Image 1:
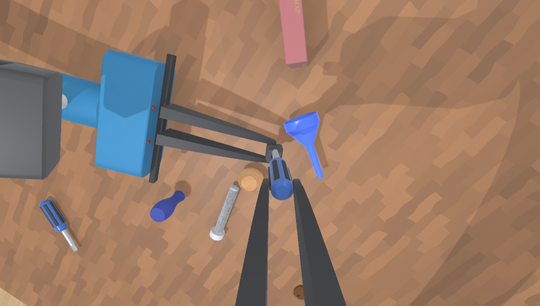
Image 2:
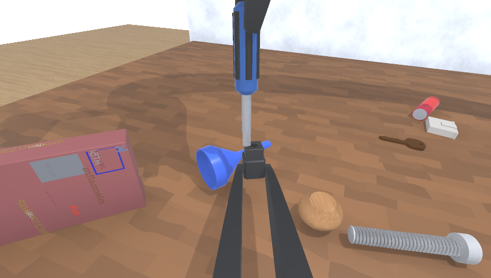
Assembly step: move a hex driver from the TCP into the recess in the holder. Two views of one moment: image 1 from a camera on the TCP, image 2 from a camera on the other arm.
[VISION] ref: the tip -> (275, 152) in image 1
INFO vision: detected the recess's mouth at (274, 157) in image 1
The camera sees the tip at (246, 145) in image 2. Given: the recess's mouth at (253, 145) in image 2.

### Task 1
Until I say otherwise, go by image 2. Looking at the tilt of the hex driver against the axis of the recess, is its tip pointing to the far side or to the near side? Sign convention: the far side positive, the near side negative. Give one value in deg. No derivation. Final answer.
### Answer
-1
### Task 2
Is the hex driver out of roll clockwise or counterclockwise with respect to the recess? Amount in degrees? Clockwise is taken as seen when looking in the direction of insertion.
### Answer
Unclear from this view: somewhere between 12° clockwise and 25° counterclockwise. I'd look again from closer, or from another side.
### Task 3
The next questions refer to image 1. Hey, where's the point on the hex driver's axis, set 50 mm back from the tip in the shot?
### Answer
(278, 170)
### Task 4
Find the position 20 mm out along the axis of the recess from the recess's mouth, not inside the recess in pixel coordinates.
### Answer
(274, 163)
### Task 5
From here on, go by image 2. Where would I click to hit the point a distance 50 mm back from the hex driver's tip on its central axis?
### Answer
(246, 73)
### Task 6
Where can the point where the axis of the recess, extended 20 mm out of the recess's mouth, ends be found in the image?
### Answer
(254, 118)
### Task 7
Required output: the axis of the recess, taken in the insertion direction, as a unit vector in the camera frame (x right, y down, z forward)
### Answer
[0.00, 0.91, 0.42]
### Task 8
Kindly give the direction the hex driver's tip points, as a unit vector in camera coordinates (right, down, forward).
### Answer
[0.00, 0.92, 0.40]
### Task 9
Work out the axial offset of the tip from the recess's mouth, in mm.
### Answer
0 mm
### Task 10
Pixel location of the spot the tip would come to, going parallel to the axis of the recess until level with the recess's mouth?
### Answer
(246, 145)
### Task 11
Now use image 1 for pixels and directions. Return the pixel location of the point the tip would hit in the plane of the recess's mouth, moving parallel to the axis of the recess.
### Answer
(275, 151)
